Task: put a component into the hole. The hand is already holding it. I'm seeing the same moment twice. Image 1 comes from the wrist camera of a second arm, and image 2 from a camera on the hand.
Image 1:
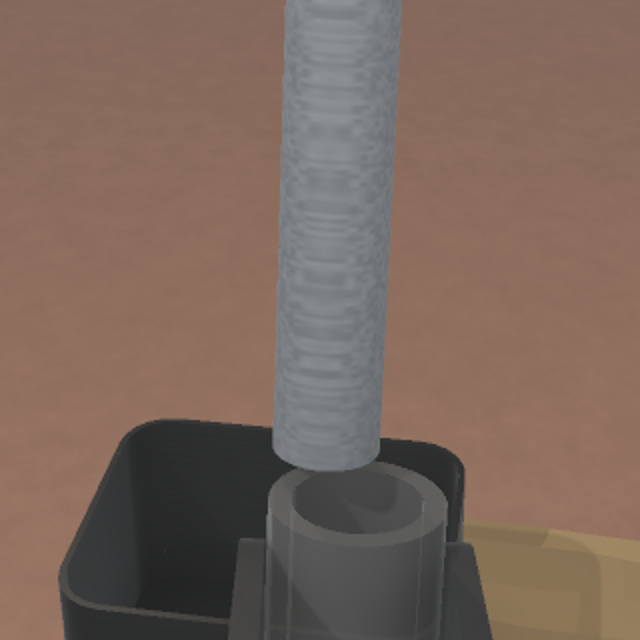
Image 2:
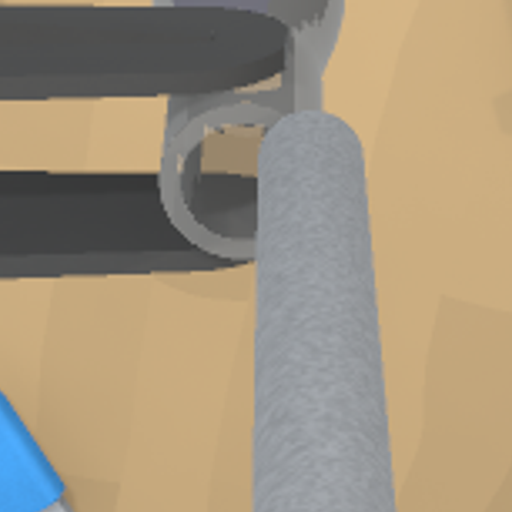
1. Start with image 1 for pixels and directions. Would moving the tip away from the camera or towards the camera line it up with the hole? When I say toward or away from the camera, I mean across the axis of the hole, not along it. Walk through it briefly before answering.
Image 1: tip at x=326, y=446, hole at x=357, y=500
Image 2: tip at x=310, y=159, hole at x=243, y=182
Let g be the gap along the axis, d the offset away from image 1's camera, and s the offset to the right in image 1
s ≈ -3.3 mm
In image 1 it looks 5.2 mm out along the axis: 0.88 g + 0.47 d + 0.01 s = 5.2
In image 2 it looks 6.9 mm across the axis (right is positive): 1.0 d + 0.04 s = 6.9
Solving: g = 2.2 mm, d = 7.0 mm
Answer: Towards

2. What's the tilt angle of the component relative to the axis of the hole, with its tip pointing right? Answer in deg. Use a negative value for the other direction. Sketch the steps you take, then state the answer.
Tip at x=326, y=446
30 mm back along its center line: x=337, y=160
If it were straight, that would be at x=337, y=160
The difference has a component of 0.0 px left
At about 10.43 px/mm, that's 0.0 / 10.43 = 0.0 mm
Its tail end leans asin(0.0 / 30) = 0° that way
Answer: 0

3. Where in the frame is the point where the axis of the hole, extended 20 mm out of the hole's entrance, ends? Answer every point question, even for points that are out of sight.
x=366, y=307

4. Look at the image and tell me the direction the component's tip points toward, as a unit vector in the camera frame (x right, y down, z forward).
[-0.03, 0.96, 0.27]

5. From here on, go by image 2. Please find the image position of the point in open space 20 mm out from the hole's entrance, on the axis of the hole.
x=240, y=261

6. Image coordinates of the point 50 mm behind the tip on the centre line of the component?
x=319, y=380

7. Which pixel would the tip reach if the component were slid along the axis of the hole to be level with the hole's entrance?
x=310, y=152

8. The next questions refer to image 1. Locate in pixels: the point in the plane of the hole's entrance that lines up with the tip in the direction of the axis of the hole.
x=325, y=465
